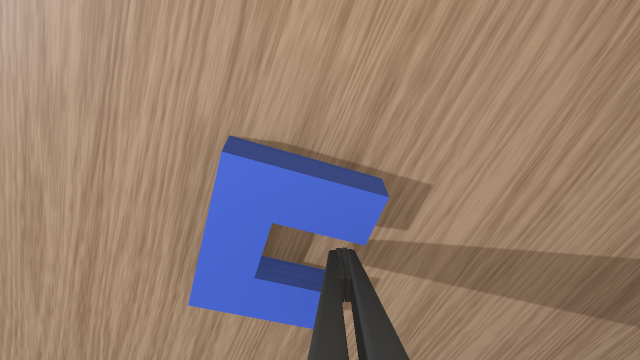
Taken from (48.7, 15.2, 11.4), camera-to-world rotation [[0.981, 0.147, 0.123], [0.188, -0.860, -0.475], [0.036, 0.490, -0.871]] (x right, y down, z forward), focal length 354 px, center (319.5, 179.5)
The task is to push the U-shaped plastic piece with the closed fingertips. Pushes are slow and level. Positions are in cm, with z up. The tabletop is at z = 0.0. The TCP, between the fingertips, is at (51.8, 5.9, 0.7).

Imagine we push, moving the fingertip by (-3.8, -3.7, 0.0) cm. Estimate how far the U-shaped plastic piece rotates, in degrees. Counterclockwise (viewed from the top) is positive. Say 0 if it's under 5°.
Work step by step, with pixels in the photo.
The push goes from (341, 259) to (237, 312).
In the photo, it goes mostly left.
The center of mass is at (272, 242).
The push's line passes below the center of mass.
Pushing left, below the center of mass, turns it clockwise.
Answer: -48

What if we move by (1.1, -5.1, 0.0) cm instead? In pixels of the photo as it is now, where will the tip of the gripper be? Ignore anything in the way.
(341, 343)

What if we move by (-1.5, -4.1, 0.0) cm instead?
(289, 323)
